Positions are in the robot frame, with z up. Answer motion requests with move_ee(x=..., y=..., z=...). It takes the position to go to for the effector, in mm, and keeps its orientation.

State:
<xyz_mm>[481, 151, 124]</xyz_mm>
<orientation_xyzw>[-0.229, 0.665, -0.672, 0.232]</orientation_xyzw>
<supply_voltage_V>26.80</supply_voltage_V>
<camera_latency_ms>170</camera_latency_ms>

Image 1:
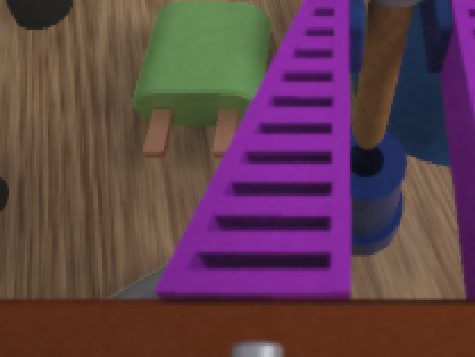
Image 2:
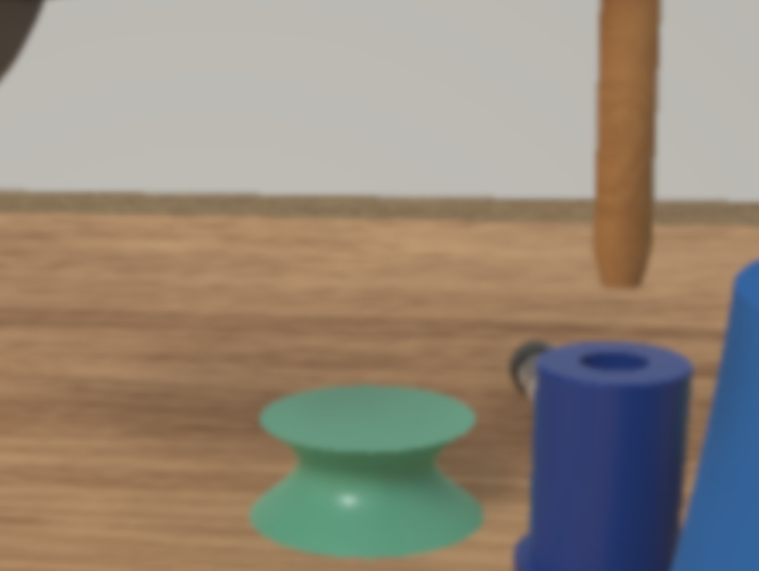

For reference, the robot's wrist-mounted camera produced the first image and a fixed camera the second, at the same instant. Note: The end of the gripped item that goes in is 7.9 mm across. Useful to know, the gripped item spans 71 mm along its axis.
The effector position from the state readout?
[481, 151, 124]
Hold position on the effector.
move_ee(x=481, y=151, z=124)
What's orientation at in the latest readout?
[-0.229, 0.665, -0.672, 0.232]
